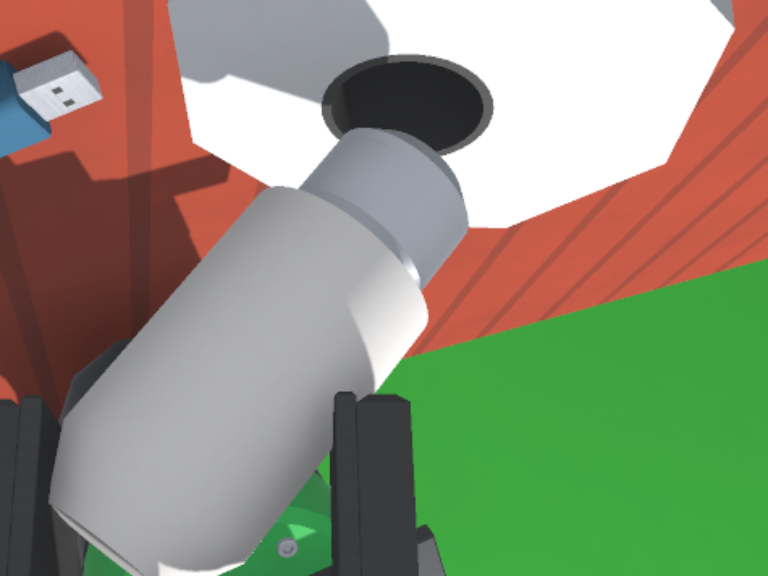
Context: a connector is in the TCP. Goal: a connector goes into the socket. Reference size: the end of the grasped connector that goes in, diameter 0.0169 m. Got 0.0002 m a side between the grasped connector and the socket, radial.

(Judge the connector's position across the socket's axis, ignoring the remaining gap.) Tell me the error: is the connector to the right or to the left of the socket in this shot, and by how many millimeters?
To the right, 1 millimeter
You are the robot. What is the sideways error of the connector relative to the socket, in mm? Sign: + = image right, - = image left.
+1 mm
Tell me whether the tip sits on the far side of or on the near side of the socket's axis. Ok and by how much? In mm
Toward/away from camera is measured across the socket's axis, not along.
2 mm to the near side
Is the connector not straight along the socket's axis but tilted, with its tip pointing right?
yes
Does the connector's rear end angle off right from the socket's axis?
no
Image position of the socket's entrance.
(406, 111)
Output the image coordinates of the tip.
(416, 171)
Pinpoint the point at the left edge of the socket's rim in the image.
(331, 110)
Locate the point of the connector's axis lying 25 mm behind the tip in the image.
(276, 342)
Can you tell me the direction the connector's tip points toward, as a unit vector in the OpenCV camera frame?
[0.59, -0.75, 0.28]
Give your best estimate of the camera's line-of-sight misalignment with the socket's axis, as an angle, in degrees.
53
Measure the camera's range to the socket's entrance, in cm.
12.9 cm
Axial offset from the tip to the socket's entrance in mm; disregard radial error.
10 mm
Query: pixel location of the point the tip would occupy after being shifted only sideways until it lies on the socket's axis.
(405, 183)
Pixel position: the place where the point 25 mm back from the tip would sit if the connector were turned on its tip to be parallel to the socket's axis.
(411, 384)
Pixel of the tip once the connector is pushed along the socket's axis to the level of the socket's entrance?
(417, 98)
